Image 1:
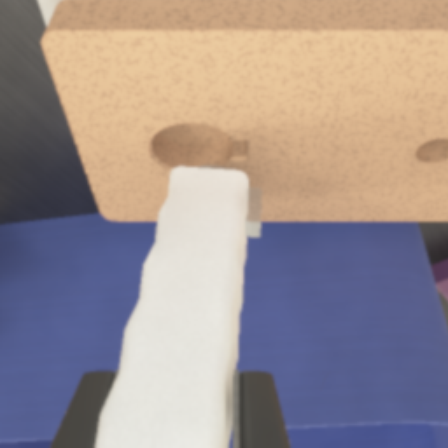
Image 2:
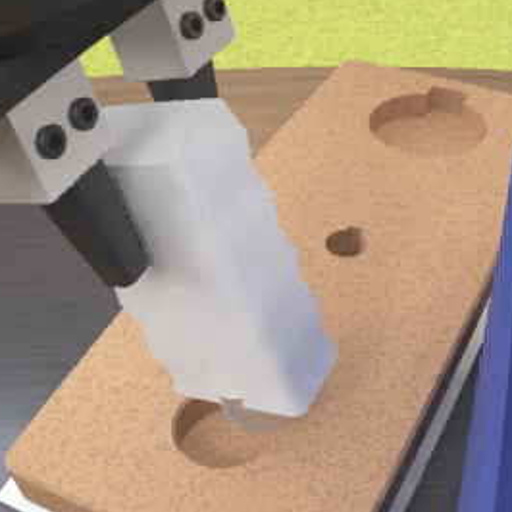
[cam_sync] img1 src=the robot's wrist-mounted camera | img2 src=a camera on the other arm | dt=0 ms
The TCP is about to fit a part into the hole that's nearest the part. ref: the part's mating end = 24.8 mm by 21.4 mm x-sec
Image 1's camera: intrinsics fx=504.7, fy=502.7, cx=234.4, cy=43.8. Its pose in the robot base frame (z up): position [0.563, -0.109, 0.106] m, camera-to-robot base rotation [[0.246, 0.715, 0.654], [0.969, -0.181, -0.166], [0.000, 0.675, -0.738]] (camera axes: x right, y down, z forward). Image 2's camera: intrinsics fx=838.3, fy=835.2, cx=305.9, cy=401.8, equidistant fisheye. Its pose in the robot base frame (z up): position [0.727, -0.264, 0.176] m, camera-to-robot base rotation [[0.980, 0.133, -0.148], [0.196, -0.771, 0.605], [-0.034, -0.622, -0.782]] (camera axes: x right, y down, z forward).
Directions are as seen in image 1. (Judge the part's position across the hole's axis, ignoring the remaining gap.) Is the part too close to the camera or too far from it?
Too far
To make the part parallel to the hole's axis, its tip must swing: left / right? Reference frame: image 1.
Left
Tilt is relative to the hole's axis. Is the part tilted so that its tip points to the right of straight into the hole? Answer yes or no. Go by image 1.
yes
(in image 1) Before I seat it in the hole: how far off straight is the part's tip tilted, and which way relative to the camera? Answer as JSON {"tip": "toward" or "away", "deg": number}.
{"tip": "away", "deg": 14}
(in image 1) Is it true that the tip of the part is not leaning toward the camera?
Yes
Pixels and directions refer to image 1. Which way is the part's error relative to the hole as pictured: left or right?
Right
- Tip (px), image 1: (214, 191)
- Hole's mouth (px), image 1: (193, 151)
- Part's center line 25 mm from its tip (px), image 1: (201, 262)
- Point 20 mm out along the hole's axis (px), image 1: (188, 213)
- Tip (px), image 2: (269, 398)
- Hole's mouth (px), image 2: (225, 423)
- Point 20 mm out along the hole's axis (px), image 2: (215, 369)
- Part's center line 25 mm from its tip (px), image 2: (230, 324)
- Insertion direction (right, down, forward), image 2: [0.03, 0.62, 0.78]
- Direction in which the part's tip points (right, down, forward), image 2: [0.30, 0.62, 0.73]
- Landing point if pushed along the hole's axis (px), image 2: (271, 418)
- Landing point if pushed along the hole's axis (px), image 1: (214, 169)
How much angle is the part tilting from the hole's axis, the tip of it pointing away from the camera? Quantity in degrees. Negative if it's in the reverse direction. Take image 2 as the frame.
-4
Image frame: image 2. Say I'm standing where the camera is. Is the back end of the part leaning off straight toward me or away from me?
Away
